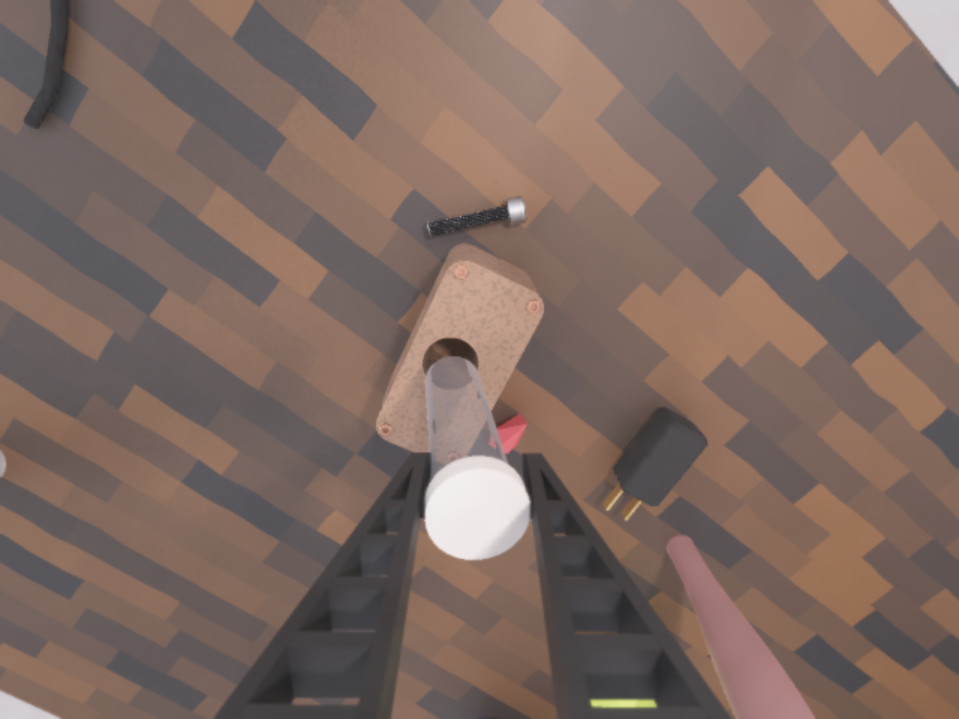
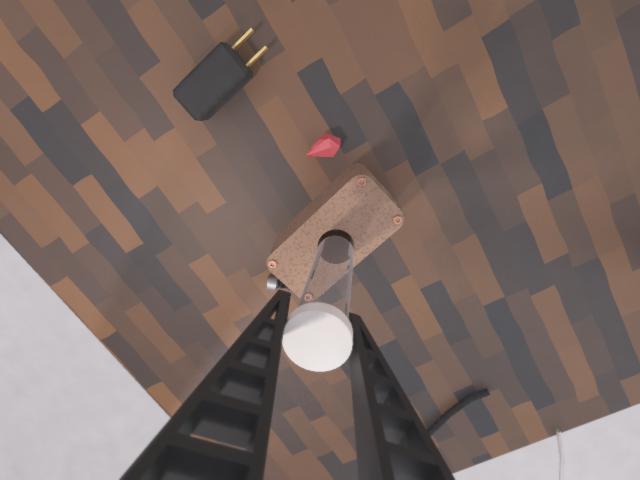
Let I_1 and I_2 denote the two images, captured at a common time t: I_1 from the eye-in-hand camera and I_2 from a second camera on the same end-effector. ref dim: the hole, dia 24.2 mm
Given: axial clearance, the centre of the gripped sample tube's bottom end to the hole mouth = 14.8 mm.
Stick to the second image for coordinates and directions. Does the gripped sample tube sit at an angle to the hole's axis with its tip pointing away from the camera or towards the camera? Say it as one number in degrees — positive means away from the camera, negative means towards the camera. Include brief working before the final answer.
Tip at (335, 252)
50 mm back along its center line: (327, 289)
If it were straight, that would be at (337, 291)
The difference has a component of 1.6 px towards the camera
At about 1.84 px/mm, that's 1.6 / 1.84 = 0.9 mm
Its rear end leans asin(0.9 / 50) = 1° that way, so its tip points away from the camera
Answer: 1
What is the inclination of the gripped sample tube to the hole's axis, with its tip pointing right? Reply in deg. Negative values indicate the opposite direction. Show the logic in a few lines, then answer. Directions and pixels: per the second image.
Tip at (335, 252)
50 mm back along its center line: (327, 289)
If it were straight, that would be at (337, 291)
The difference has a component of 9.1 px left
At about 2.06 px/mm, that's 9.1 / 2.06 = 4.4 mm
Its rear end leans asin(4.4 / 50) = 5° that way, so its tip points right
Answer: 5
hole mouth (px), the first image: (450, 364)
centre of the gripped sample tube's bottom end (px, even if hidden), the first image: (452, 381)
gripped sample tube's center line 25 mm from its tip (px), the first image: (457, 406)
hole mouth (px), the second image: (335, 247)
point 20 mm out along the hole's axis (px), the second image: (336, 259)
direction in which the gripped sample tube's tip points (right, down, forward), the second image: [0.12, -0.33, 0.94]
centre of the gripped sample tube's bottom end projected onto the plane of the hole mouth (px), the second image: (335, 243)
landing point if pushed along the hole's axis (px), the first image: (453, 368)
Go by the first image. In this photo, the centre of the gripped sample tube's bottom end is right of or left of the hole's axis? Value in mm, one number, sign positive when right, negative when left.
1.2
